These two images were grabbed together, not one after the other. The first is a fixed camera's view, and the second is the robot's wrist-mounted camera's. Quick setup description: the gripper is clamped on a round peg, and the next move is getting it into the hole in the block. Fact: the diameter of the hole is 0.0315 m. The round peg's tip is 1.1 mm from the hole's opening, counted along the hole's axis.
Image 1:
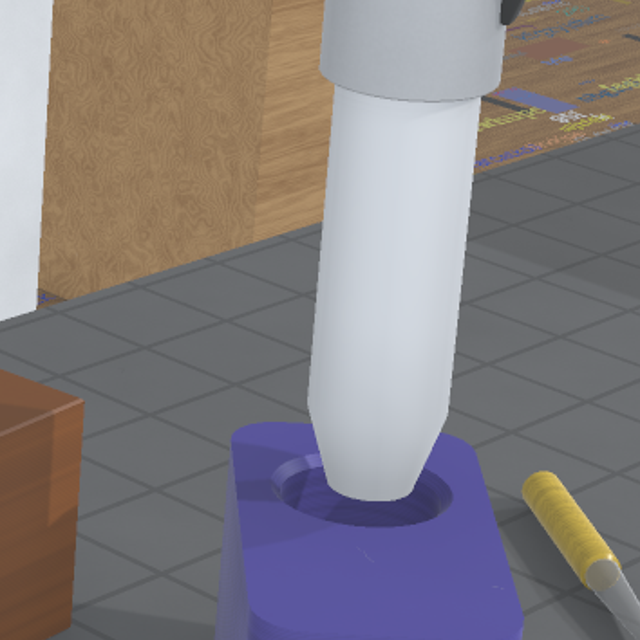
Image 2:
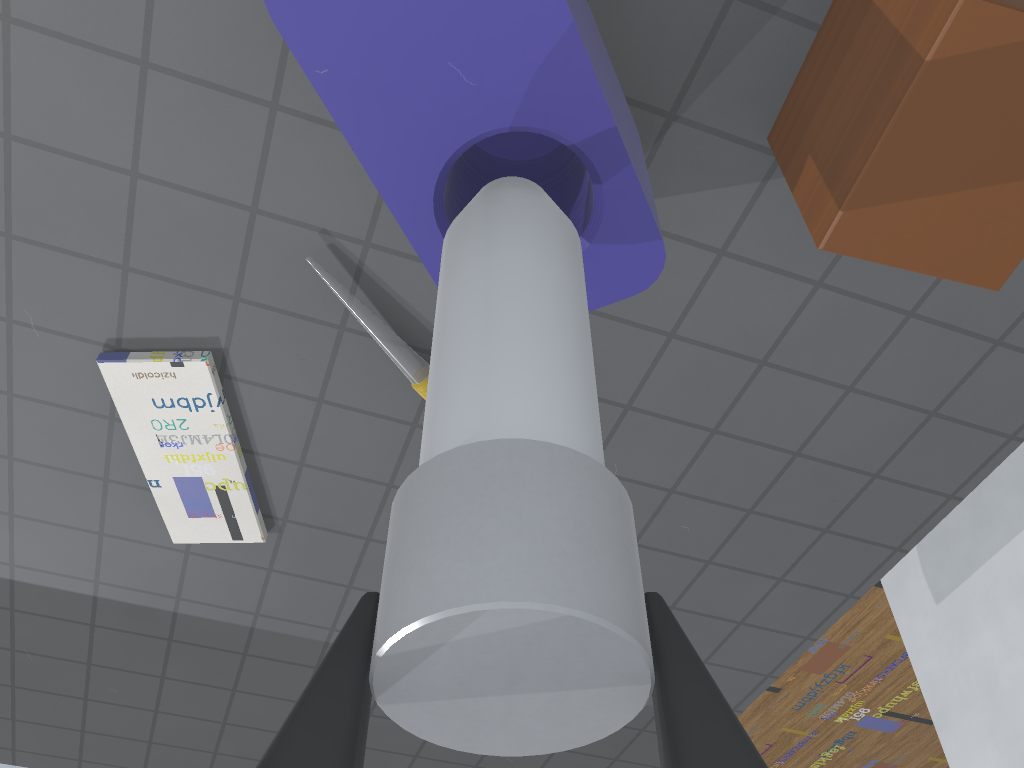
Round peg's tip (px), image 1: [370, 483]
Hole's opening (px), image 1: [361, 488]
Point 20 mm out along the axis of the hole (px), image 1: [370, 394]
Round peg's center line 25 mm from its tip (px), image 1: [381, 364]
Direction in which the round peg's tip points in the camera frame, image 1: [-0.04, 0.92, 0.38]
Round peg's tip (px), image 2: [511, 212]
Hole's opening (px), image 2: [518, 206]
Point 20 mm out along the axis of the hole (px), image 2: [519, 260]
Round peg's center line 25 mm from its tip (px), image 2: [511, 282]
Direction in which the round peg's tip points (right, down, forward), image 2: [0.00, -0.66, 0.75]
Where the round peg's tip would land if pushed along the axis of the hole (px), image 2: [512, 209]
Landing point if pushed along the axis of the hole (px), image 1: [369, 488]
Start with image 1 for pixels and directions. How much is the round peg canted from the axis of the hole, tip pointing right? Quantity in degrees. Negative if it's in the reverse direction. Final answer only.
0
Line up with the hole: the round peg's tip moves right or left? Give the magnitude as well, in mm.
Left, 1.6 mm
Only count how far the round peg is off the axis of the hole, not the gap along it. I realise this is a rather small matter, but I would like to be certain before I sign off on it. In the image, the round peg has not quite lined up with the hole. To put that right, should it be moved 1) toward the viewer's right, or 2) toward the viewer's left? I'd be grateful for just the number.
2
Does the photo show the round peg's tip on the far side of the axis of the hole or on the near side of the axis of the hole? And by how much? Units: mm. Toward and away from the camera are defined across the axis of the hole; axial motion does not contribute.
Far side, 0.3 mm
